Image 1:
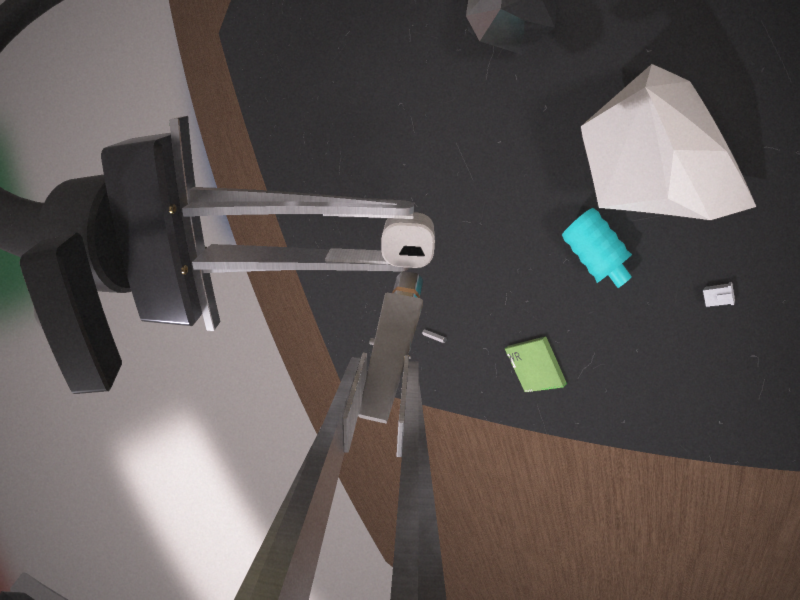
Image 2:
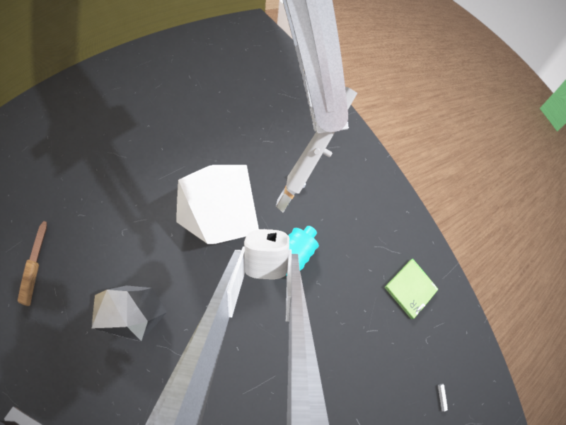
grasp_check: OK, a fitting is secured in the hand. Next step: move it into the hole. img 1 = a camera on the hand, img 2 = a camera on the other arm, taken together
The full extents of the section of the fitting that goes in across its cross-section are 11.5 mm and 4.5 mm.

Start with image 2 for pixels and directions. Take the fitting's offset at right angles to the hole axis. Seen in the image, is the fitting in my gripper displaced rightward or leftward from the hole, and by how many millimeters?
Rightward, 3.7 mm
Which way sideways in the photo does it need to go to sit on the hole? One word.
left
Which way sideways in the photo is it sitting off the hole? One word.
right
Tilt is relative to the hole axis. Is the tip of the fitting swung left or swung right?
It's swung left.
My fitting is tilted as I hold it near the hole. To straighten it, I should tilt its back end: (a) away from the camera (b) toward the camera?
a
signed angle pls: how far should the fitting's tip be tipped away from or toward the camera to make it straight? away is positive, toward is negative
-11°
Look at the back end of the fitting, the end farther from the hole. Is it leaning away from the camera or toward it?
Toward it
